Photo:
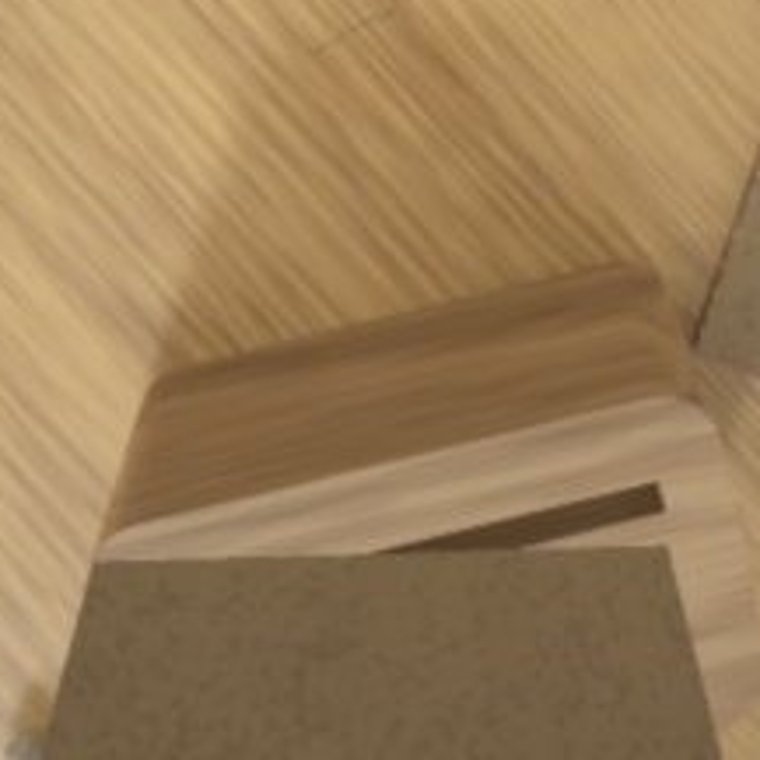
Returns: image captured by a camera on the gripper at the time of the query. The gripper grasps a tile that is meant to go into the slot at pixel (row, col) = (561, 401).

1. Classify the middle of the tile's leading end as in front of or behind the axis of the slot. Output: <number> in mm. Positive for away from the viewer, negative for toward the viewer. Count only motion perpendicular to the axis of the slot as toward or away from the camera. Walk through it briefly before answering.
Leading end at (383, 563), slot at (401, 561)
Gap along the axis ≈ 11.7 mm
Pushed straight in, it lands at (385, 484)
Its miss has a component of 77.6 px toward the viewer
Scale that way ≈ 8.36 px/mm
Offset = 77.6 / 8.36 = 9.3 mm
Answer: -9.3
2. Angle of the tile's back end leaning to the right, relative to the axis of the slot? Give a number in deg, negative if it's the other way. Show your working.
Leading end at (383, 563)
20 mm back along its center line: (381, 745)
If it were straight, that would be at (379, 733)
The difference has a component of 2.4 px to the right
At about 10.23 px/mm, that's 2.4 / 10.23 = 0.2 mm
Its back end leans asin(0.2 / 20) = 1° that way, so its leading end points to the left
Answer: 1
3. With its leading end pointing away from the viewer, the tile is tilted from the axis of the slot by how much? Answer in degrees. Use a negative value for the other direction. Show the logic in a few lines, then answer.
If it were straight, the tile would be seen about 39° from end-on
It's seen about 42° from end-on
Its back end leans 42 - 39 = 3° away from the viewer, so its leading end points toward the viewer
Answer: -3
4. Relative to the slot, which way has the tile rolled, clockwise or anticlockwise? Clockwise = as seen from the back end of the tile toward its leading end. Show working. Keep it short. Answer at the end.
Across its leading end, its midline runs from (94, 571) to (665, 555)
Matched to the slot, that would run from (101, 633) to (659, 494)
So it's rolled about 13° clockwise
Answer: Clockwise
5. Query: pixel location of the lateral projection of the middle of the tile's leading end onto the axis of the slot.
(401, 647)
